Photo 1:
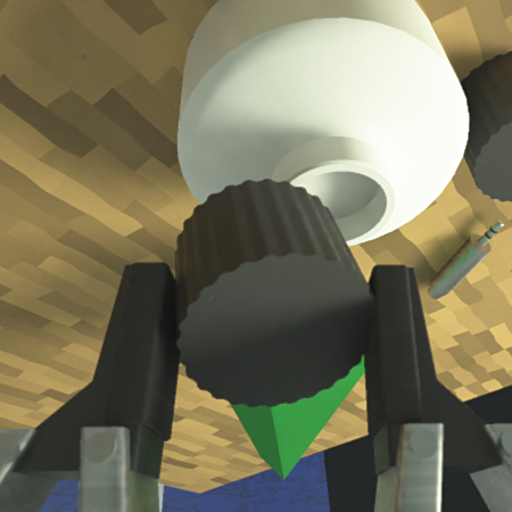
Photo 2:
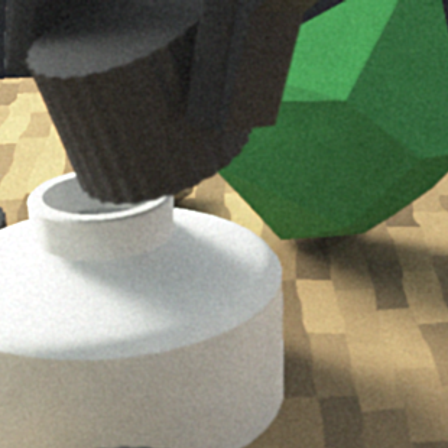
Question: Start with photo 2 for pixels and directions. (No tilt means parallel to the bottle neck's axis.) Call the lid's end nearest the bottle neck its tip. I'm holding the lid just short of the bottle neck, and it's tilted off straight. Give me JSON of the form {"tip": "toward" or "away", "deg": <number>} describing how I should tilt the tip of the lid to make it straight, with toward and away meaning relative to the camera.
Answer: {"tip": "toward", "deg": 8}
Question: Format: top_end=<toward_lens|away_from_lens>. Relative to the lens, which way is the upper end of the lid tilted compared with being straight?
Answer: top_end=toward_lens
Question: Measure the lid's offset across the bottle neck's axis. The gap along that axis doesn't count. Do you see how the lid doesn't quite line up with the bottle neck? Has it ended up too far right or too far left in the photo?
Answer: It's ended up too far right.
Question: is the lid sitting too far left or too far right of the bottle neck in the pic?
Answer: too far right
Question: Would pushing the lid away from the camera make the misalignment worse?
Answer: No
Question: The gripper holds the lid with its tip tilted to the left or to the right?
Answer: The tip is tilted to the right.
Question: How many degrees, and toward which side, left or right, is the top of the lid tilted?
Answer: 16 degrees, left
